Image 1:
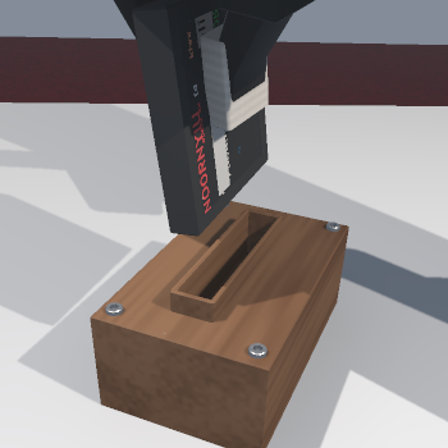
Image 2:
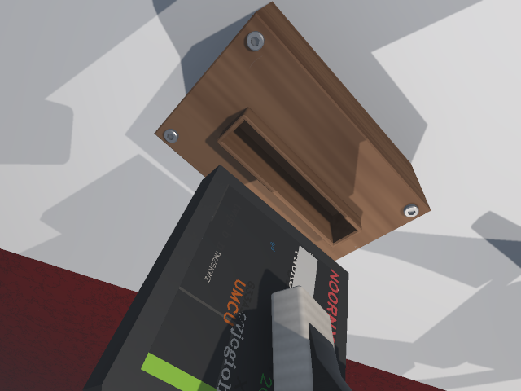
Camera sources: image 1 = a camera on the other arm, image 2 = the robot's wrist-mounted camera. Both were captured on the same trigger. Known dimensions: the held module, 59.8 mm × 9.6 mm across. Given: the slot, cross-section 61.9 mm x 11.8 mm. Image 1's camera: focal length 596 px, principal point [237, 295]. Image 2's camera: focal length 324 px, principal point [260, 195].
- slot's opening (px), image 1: [232, 248]
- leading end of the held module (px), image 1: [224, 194]
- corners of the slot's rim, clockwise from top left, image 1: [248, 210], [277, 216], [210, 298], [176, 289]
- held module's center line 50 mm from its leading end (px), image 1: [206, 32]
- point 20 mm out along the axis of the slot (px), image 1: [234, 196]
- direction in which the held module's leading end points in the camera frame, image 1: [0.09, 0.83, 0.55]
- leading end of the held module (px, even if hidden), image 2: [280, 228]
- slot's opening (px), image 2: [293, 189]
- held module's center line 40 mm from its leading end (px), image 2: [251, 347]
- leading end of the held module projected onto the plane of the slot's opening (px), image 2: [286, 193]
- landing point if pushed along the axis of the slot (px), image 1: [223, 246]
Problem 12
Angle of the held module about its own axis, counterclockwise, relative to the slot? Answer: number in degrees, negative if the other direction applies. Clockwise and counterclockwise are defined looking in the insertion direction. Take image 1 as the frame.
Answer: 0
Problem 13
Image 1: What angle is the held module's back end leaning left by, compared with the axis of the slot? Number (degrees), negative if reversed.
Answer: 8
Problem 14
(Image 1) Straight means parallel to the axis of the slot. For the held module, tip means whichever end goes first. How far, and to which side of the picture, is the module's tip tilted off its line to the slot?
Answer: 8° to the right
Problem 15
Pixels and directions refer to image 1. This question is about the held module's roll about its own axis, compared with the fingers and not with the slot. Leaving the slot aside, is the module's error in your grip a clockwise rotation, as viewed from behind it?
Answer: No
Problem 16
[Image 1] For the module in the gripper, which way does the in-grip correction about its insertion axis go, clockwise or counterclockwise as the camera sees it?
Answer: clockwise
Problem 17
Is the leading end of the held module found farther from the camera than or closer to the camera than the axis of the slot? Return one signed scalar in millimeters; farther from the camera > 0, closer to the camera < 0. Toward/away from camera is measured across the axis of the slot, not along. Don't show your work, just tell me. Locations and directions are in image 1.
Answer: 1.3
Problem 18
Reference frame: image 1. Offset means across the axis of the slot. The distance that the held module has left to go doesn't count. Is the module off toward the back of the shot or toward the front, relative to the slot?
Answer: Toward the back
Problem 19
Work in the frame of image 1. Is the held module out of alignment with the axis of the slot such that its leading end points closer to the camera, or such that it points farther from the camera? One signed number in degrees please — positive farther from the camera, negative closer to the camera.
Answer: -1
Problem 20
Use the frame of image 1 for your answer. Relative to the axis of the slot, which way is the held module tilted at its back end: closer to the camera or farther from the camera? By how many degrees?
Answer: farther, 1 deg
